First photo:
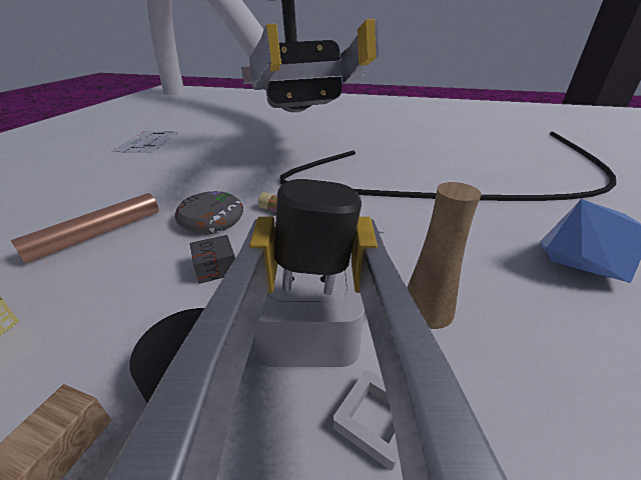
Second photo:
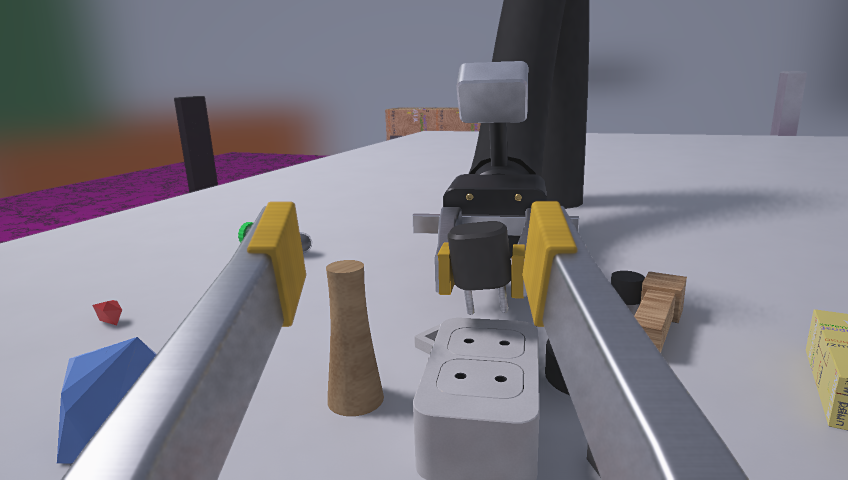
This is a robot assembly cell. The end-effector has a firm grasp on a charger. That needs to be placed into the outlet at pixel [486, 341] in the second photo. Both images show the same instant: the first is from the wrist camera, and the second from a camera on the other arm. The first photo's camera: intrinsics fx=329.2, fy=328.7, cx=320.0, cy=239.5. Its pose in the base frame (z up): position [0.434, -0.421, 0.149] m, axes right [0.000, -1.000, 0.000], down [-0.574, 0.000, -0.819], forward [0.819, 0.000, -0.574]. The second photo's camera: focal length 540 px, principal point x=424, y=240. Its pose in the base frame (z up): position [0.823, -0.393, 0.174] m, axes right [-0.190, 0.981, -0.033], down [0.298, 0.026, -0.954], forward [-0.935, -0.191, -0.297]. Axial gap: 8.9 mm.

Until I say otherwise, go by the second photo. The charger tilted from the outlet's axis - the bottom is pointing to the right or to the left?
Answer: Right
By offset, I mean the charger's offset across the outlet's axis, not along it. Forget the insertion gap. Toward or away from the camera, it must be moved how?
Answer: Toward the camera
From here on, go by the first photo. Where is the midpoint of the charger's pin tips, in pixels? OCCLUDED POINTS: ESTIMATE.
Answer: x=307, y=290
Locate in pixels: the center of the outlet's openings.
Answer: x=307, y=279
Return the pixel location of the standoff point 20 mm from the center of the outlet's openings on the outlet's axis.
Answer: x=306, y=248
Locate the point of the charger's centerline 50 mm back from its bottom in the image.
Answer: x=320, y=191
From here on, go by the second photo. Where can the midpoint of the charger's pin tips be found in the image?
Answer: x=487, y=312
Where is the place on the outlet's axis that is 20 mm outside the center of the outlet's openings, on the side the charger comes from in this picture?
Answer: x=486, y=307
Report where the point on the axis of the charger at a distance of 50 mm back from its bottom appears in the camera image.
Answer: x=476, y=227
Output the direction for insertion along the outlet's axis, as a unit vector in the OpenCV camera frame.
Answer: [0.03, 0.95, 0.30]
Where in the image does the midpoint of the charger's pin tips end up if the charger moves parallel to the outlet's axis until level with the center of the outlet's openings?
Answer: x=487, y=326
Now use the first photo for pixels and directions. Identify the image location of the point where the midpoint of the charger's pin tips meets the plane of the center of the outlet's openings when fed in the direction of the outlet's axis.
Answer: x=307, y=304
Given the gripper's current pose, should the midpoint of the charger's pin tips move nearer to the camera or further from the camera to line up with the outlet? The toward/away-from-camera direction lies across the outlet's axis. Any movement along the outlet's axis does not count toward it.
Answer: Further
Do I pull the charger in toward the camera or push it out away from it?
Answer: Push it out away from the camera, 18.0 mm.
